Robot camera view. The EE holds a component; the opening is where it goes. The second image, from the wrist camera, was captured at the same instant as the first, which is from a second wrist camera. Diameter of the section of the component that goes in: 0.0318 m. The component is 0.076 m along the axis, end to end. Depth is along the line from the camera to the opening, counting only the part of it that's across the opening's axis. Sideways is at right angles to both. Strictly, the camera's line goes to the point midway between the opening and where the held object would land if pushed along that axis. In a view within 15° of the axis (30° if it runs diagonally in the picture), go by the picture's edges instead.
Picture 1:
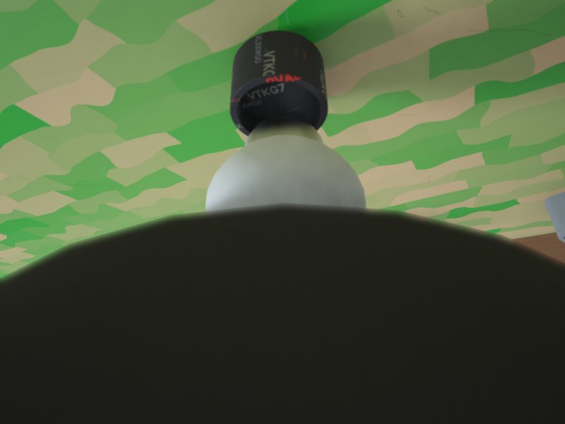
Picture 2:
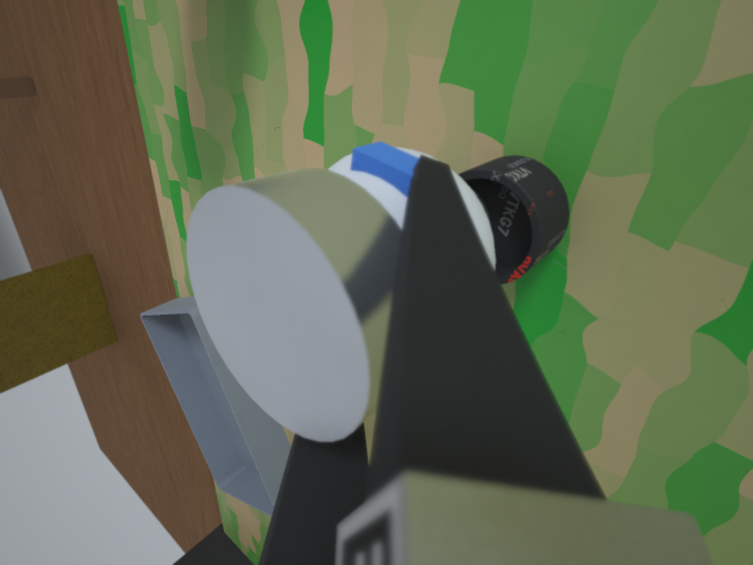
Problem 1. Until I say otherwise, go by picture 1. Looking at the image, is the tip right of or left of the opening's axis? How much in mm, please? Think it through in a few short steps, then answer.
Tip at [283, 137], opening at [279, 114]
Gap along the axis ≈ 5.3 mm
Pushed straight in, it lands at [283, 127]
Its miss has a component of 4.5 px right
Scale that way ≈ 2.45 px/mm
Offset = 4.5 / 2.45 = 1.8 mm
So: Right, 1.8 mm
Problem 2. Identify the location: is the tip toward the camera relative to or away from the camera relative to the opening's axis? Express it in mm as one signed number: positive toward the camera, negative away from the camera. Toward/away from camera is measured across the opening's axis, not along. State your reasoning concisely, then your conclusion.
Picture 1: tip at [283, 137], opening at [279, 114]
Picture 2: tip at [453, 222], opening at [482, 229]
Let g be the gap along the axis, d the offset away from picture 1's camera, and s the offset to the right in picture 1
s ≈ 1.8 mm
In picture 1 it looks 9.2 mm out along the axis: 0.74 g + 0.68 d - 0.01 s = 9.2
In picture 2 it looks -6.9 mm across the axis (down is positive): -0.95 d + 0.32 s = -6.9
Solving: g = 5.2 mm, d = 7.9 mm
So: -7.9
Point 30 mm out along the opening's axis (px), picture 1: [280, 178]
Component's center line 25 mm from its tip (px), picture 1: [285, 189]
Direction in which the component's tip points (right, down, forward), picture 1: [-0.02, -0.89, 0.45]
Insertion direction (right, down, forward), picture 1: [-0.02, -0.89, 0.45]
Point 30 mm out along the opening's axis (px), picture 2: [430, 260]
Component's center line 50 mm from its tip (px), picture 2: [349, 277]
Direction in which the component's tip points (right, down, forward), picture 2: [0.64, -0.37, 0.68]
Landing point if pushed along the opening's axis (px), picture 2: [462, 217]
